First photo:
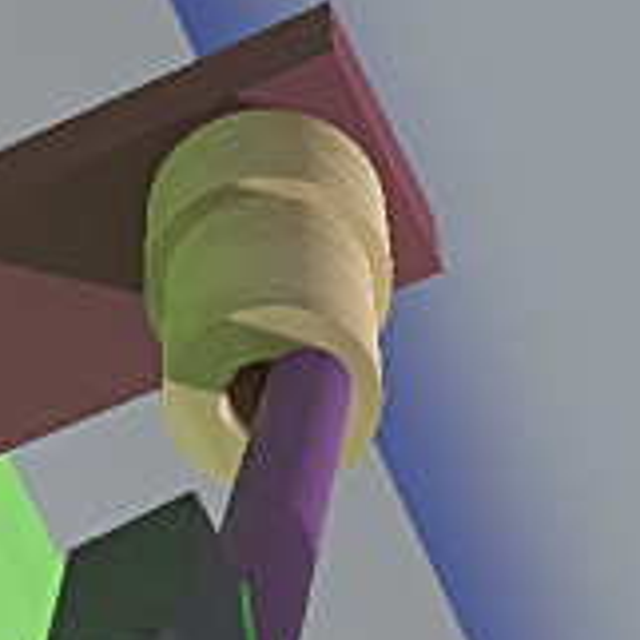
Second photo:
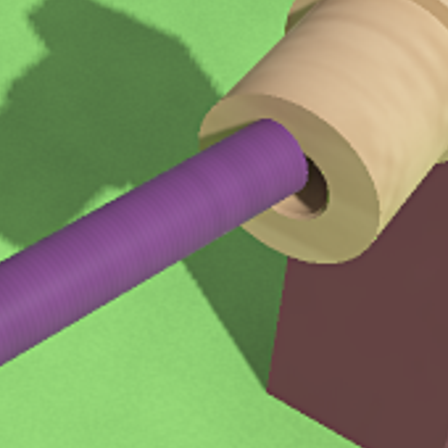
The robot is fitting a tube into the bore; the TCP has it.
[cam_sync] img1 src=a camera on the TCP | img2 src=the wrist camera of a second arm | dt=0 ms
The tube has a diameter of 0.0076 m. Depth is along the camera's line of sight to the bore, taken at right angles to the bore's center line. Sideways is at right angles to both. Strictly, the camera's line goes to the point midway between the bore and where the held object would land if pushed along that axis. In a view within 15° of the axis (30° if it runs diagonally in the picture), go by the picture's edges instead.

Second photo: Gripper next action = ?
Tilt the tube's back end 15° right and 6° closer to the camera, pivoting on its tip. Shift the tube 2 mm right and 3 mm farther from the camera. Then push it straight in.
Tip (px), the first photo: (309,388)
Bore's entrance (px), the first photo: (272,402)
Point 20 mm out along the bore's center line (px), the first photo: (276,531)
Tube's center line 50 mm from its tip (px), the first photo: (253,600)
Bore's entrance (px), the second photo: (285,180)
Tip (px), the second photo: (278,155)
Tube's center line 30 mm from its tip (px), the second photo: (21,301)
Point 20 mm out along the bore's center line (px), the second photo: (170,308)
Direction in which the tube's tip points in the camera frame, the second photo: [0.81, -0.38, 0.44]
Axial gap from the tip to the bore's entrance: 1 mm
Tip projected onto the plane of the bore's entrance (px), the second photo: (284,148)
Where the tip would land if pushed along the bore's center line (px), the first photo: (309,381)
